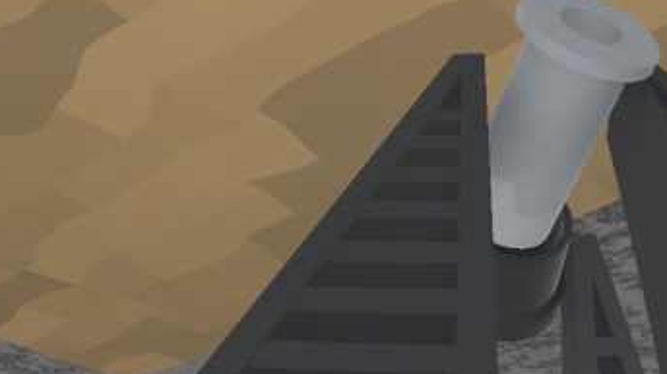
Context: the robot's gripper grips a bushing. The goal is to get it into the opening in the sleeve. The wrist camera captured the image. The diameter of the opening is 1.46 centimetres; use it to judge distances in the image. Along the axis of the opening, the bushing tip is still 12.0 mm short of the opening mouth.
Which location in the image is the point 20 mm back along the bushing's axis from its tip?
[555, 104]
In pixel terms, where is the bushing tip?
[504, 214]
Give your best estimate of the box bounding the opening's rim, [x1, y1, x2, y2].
[475, 184, 564, 257]
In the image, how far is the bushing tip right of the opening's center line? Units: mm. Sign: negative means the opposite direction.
-3
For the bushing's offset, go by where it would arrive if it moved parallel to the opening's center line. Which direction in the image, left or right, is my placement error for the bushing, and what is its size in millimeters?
Left, 3 mm
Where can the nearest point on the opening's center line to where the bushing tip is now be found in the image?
[528, 174]
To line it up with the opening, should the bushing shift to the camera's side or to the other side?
the other side
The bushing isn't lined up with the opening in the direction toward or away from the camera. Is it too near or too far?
Too near
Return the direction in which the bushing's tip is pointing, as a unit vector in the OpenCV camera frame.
[-0.29, 0.82, 0.49]
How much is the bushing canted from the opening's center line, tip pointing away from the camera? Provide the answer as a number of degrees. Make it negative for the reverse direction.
-17
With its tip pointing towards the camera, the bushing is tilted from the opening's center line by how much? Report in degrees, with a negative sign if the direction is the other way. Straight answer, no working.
+17
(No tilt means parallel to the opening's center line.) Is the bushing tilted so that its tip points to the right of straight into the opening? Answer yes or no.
no
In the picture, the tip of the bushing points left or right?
left
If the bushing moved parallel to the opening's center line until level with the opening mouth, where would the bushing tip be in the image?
[496, 258]
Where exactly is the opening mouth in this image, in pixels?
[520, 220]
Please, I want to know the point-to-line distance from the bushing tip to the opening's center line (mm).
9
